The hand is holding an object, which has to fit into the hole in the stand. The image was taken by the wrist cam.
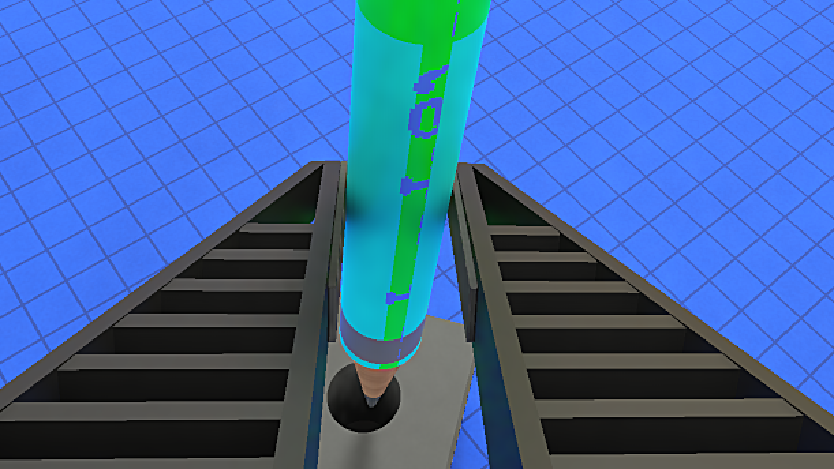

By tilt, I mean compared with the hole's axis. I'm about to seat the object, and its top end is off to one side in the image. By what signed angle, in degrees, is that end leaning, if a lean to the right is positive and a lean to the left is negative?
2°
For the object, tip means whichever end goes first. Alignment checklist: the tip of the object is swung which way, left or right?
left
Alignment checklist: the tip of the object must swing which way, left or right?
right
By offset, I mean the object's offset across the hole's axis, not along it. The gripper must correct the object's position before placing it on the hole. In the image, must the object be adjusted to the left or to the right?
To the left
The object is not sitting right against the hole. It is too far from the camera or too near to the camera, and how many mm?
Too near to the camera, by 2.0 mm.
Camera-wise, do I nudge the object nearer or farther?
farther
